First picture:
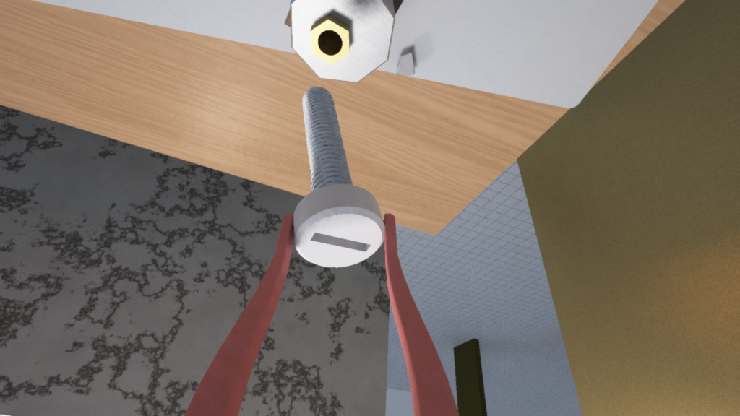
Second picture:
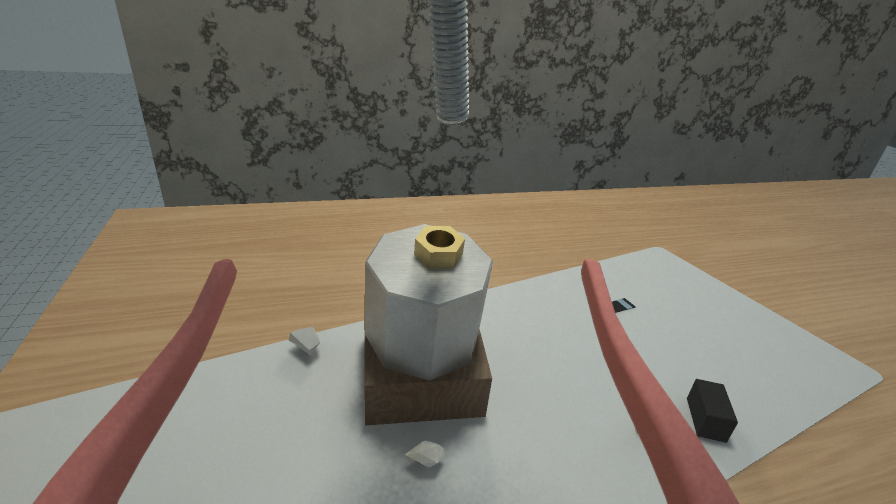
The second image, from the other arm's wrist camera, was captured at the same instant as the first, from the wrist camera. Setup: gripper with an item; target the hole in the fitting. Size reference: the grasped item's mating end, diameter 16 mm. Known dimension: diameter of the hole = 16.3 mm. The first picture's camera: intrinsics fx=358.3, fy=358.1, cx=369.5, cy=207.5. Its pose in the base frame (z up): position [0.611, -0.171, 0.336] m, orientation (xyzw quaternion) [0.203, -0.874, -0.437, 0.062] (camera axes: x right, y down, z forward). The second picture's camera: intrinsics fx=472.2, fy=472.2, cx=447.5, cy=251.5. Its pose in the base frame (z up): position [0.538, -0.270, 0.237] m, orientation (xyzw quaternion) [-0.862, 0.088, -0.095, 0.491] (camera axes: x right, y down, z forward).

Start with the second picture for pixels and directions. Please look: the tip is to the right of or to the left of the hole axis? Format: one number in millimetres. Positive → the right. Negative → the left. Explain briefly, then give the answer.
Tip at (452, 116), hole at (440, 238)
Gap along the axis ≈ 70.5 mm
Pushed straight in, it lands at (439, 235)
Its miss has a component of 1.1 px to the left
Scale that way ≈ 1.78 px/mm
Offset = 1.1 / 1.78 = 0.6 mm
=> -0.6
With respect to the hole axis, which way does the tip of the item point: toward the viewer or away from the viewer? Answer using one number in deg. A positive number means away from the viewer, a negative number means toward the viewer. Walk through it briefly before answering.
If it were straight, the item would be seen about 68° from end-on
It's seen about 61° from end-on
Its tail end leans 68 - 61 = 7° toward the viewer, so its tip points away from the viewer
=> 7
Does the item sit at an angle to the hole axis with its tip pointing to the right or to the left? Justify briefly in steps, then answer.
Tip at (452, 116)
30 mm back along its center line: (450, 52)
If it were straight, that would be at (460, 49)
The difference has a component of 9.6 px to the left
At about 2.32 px/mm, that's 9.6 / 2.32 = 4.1 mm
Its tail end leans asin(4.1 / 30) = 8° that way, so its tip points to the right
=> right
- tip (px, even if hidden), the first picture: (317, 100)
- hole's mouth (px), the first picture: (330, 43)
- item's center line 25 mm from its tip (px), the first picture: (322, 126)
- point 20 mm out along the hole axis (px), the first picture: (327, 55)
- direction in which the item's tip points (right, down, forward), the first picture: [-0.18, -0.70, 0.69]
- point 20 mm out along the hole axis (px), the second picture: (443, 208)
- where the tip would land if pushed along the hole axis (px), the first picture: (328, 46)
